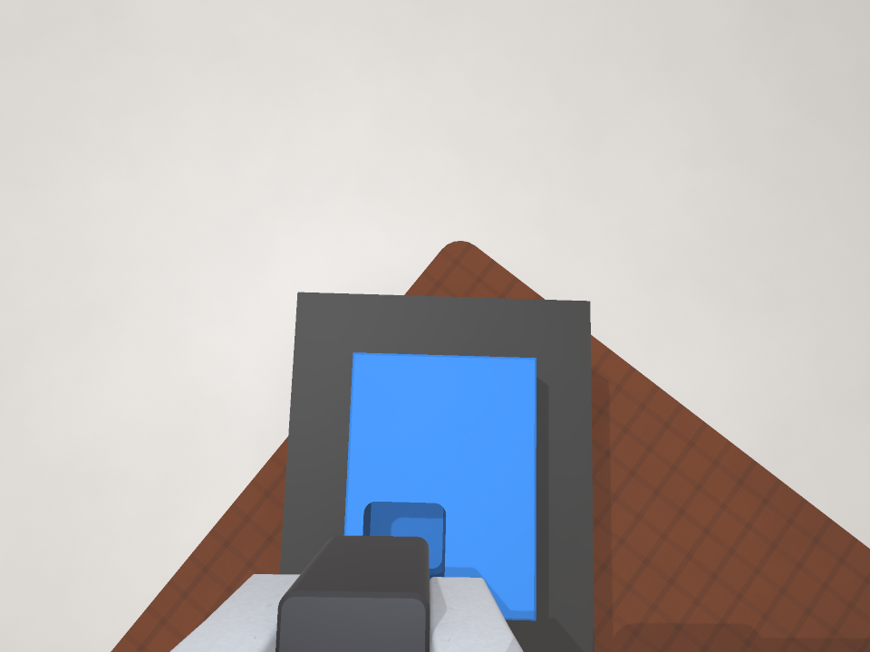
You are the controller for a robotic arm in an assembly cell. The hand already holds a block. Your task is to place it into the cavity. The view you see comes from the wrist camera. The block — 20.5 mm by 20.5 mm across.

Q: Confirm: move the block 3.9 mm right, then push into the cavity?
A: Yes. It's already straight, so go ahead.
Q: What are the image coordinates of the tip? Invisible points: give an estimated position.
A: (376, 589)
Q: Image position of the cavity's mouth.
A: (403, 545)
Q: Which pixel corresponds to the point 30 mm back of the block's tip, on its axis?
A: (360, 643)
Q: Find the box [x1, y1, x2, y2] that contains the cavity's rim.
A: [360, 501, 446, 589]
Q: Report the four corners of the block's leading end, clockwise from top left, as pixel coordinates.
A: (329, 537), (426, 539), (423, 641), (325, 640)
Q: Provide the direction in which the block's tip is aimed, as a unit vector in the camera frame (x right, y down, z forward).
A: [-0.01, 0.15, 0.99]
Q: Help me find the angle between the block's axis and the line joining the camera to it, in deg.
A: 15°
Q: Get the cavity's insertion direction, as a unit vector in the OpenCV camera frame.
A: [-0.01, 0.16, 0.99]
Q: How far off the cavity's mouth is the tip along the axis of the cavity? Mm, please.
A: Hard to tell from nearly end-on: probably 29 to 48 mm. A side view would settle it.
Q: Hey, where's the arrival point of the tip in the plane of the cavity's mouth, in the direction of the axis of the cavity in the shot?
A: (389, 545)
